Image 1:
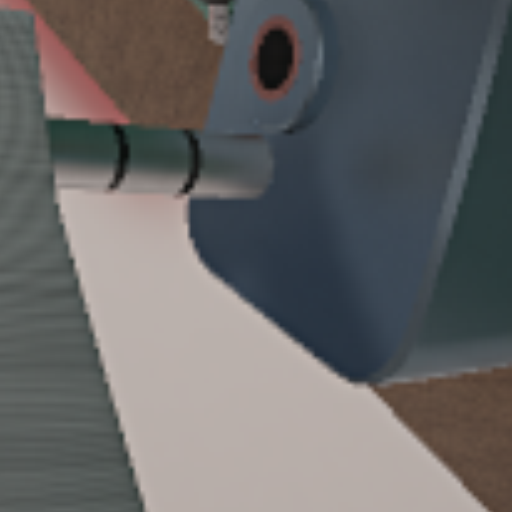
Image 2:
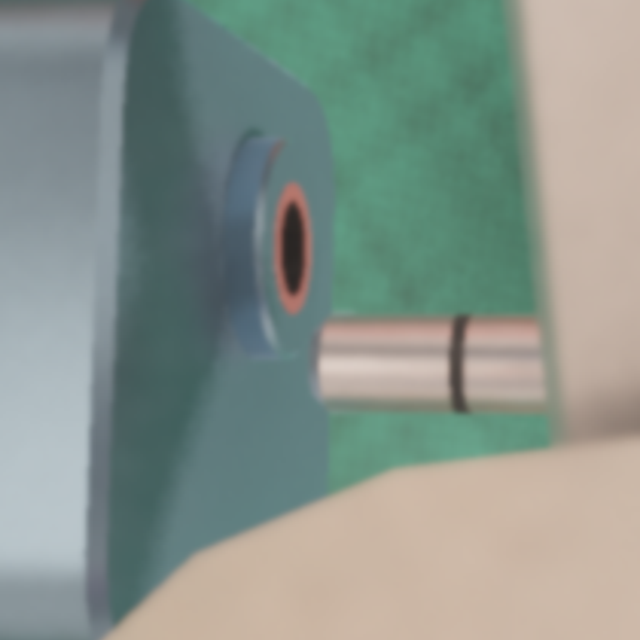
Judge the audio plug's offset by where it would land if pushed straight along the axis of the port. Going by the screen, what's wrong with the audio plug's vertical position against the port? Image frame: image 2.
It's low

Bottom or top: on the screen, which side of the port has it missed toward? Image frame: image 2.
bottom

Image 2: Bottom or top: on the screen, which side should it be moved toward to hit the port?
top

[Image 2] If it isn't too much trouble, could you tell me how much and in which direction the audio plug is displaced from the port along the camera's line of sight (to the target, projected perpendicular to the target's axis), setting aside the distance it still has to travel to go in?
10 mm toward the camera

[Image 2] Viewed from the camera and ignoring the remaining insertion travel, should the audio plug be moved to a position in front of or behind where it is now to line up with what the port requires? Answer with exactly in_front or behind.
behind

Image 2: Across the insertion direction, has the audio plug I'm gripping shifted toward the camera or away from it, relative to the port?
It has shifted toward the camera.
